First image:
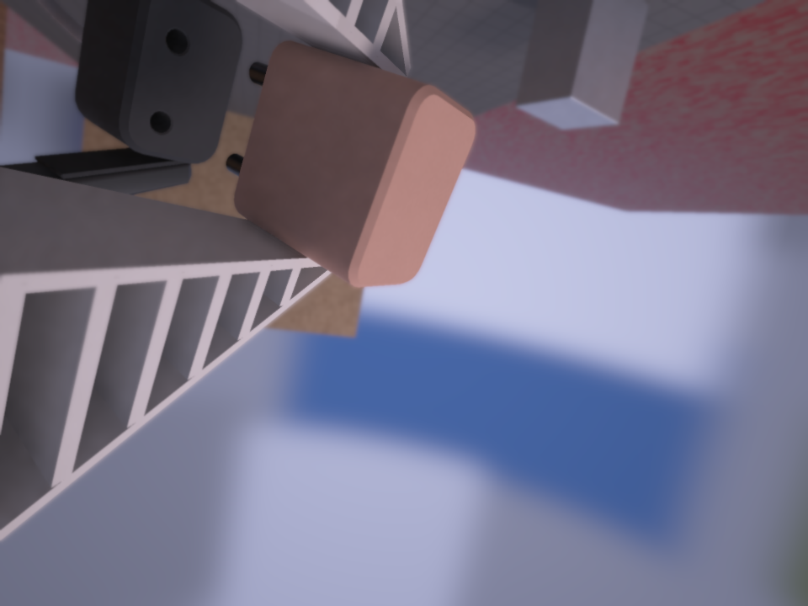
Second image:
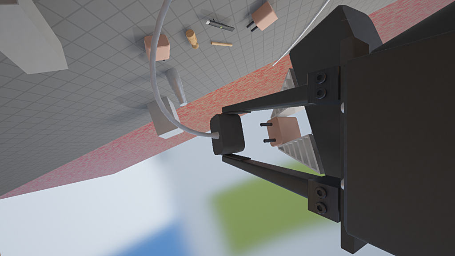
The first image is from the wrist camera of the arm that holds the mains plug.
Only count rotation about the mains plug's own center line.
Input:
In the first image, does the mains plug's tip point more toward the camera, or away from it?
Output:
Away

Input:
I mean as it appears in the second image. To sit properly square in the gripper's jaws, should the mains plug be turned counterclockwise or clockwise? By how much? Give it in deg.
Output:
Counterclockwise, 2.2 degrees

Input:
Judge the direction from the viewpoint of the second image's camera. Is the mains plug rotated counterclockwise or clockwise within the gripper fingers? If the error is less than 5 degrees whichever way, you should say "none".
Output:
none

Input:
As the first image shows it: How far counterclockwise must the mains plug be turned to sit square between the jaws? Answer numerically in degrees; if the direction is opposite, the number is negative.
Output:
-2.2
